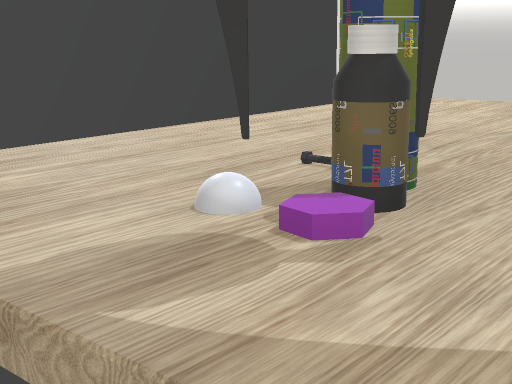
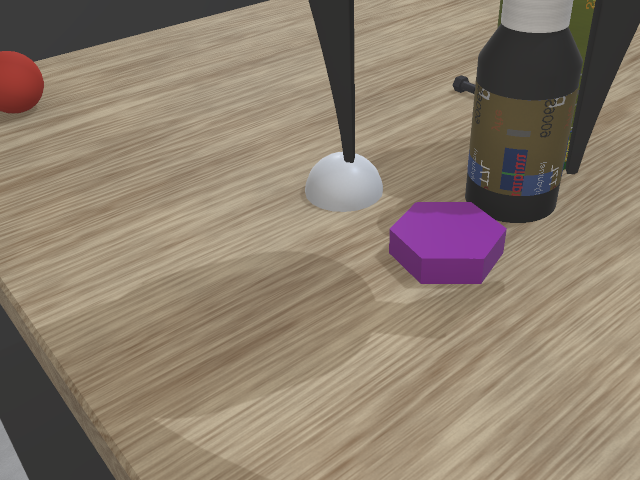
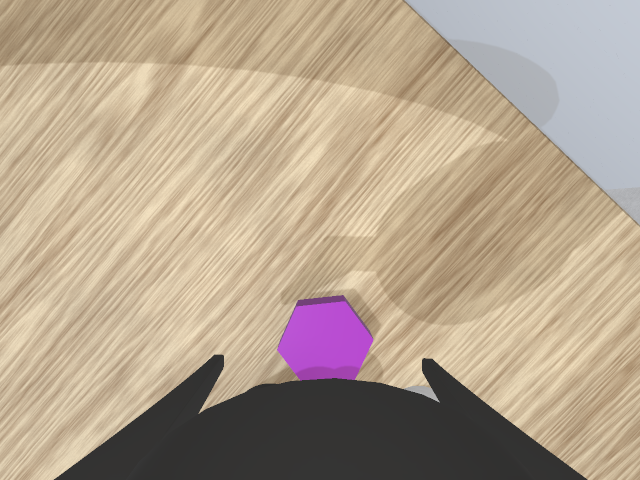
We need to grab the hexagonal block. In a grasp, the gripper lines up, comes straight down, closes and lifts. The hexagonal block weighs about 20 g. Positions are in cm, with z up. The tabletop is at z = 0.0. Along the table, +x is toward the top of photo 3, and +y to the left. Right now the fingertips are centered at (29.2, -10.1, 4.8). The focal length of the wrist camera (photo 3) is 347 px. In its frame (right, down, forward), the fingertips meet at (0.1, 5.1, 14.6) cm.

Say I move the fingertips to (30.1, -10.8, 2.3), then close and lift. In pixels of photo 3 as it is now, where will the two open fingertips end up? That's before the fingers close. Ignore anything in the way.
(250, 321) and (420, 324)

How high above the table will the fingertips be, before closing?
2.3 cm

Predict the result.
The fingers miss it, and close on air.
